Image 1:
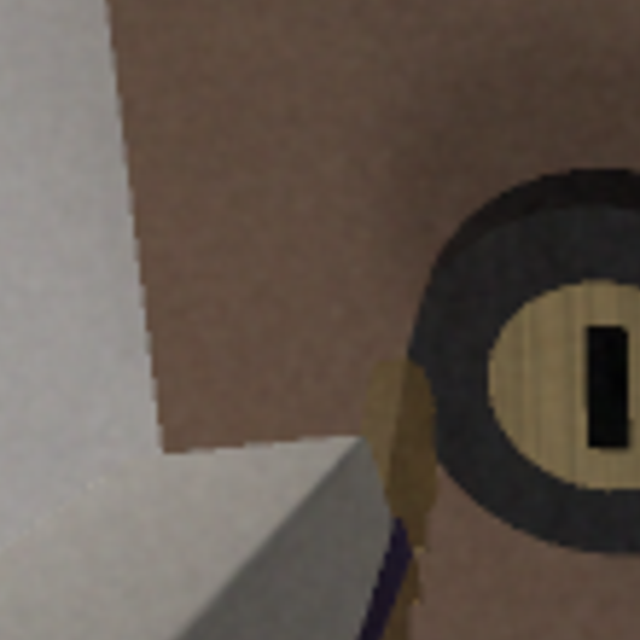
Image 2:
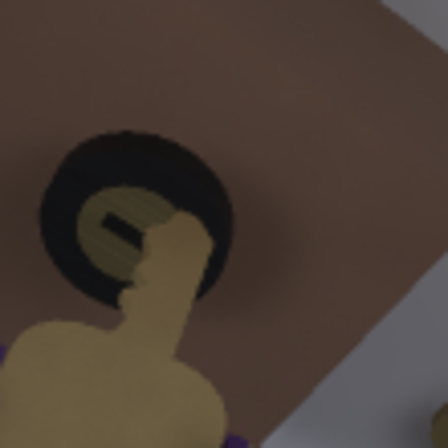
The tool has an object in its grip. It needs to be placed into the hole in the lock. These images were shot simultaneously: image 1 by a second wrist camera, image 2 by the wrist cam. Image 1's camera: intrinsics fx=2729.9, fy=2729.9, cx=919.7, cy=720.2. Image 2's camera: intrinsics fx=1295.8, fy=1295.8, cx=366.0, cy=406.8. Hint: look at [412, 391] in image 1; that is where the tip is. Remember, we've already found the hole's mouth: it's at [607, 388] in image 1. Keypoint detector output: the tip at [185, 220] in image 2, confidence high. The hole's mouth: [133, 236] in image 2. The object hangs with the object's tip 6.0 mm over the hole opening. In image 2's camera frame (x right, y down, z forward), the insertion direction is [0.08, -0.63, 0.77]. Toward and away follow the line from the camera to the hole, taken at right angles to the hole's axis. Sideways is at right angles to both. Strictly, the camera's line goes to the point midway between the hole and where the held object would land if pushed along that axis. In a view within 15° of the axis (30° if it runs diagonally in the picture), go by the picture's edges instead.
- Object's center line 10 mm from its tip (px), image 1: [396, 491]
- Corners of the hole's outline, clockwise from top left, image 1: [585, 324], [629, 327], [630, 450], [586, 448]
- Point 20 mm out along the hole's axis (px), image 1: [565, 591]
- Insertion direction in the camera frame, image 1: [0.01, -0.60, 0.80]
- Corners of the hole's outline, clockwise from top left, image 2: [109, 210], [167, 247], [157, 261], [99, 224]
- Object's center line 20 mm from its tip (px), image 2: [140, 336]
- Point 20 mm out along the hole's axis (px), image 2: [91, 337]
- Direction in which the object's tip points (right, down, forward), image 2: [0.13, -0.68, 0.72]
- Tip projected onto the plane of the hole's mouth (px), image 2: [196, 192]
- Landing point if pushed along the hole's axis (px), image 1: [430, 336]
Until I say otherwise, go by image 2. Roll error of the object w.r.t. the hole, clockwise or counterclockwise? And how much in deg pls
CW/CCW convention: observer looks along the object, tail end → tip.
12° counterclockwise
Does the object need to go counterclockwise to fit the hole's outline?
No
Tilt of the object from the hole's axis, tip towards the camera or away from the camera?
Towards
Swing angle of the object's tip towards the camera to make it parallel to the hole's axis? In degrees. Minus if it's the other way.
-5
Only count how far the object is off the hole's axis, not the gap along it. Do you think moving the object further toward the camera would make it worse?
Yes
